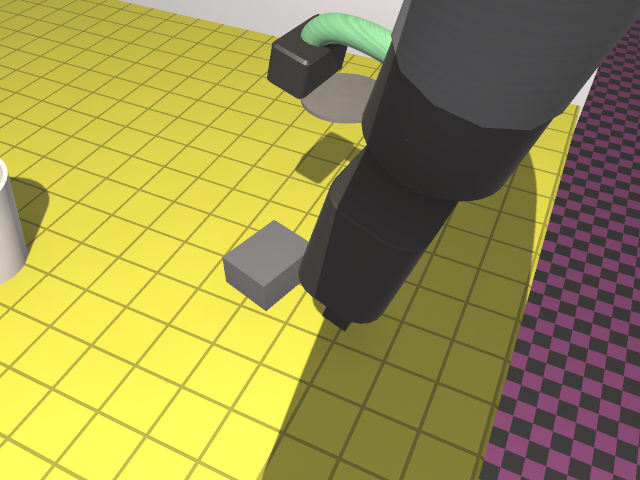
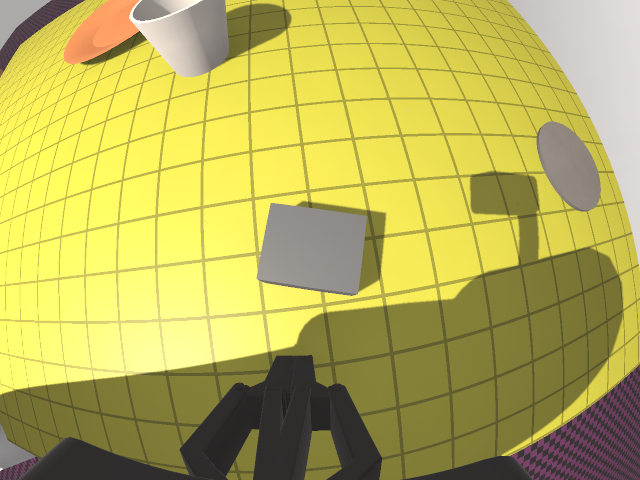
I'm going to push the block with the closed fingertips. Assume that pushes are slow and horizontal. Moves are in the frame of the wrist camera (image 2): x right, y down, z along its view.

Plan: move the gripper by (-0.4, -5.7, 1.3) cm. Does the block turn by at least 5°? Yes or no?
Yes
